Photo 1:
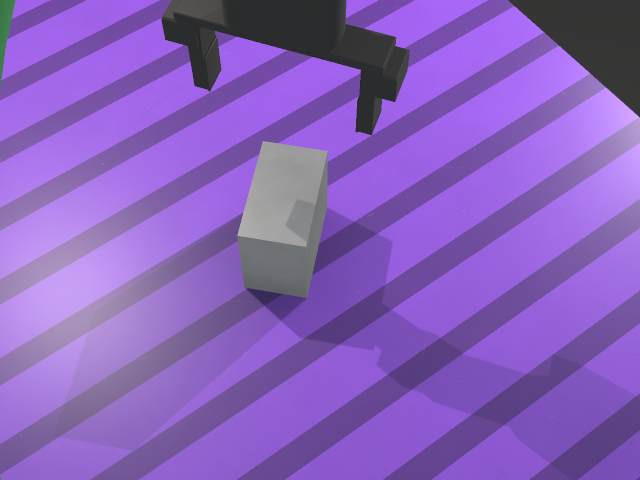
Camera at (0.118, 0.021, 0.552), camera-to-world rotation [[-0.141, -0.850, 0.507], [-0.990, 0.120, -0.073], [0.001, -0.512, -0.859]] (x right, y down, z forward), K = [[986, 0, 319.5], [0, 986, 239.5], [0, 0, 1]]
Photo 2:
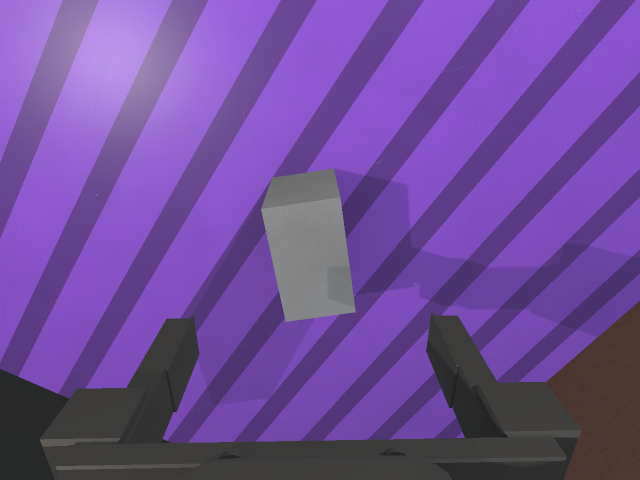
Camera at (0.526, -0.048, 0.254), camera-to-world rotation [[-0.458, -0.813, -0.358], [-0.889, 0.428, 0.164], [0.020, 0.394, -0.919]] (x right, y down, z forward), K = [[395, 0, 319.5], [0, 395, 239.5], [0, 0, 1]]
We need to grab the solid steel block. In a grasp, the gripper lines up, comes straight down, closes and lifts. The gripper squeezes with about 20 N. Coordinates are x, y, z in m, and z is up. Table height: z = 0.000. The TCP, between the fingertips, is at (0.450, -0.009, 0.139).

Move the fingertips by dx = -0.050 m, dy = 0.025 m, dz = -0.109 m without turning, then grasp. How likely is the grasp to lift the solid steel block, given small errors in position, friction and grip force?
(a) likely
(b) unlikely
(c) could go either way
b
